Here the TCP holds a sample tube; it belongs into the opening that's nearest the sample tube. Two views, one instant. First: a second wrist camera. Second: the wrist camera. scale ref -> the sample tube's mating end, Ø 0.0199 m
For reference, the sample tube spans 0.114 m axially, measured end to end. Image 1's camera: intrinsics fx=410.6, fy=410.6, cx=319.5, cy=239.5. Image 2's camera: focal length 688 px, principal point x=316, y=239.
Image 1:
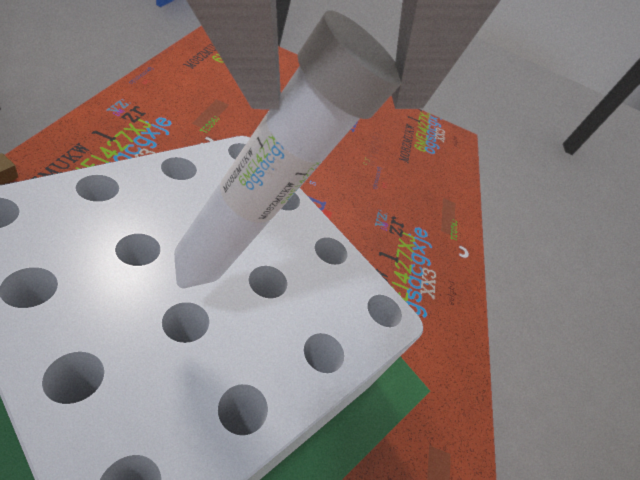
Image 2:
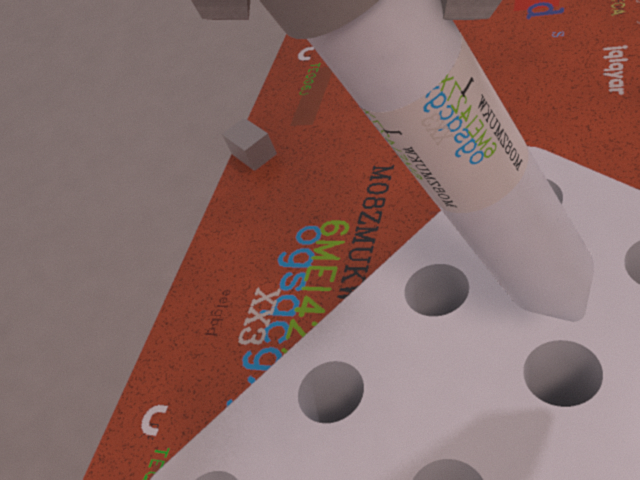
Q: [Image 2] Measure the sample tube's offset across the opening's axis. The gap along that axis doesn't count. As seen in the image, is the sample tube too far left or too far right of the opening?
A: Too far right
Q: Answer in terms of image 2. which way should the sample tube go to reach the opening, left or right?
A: left
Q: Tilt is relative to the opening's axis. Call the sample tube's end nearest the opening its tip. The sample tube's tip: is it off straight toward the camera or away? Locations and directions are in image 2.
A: Away, by 3.6°.
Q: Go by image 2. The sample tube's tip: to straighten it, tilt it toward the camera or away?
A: Toward, by 3.6°.
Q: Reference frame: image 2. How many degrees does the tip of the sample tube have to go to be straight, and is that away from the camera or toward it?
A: 3.6°, toward the camera
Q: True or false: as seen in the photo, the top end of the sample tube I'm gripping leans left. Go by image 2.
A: True
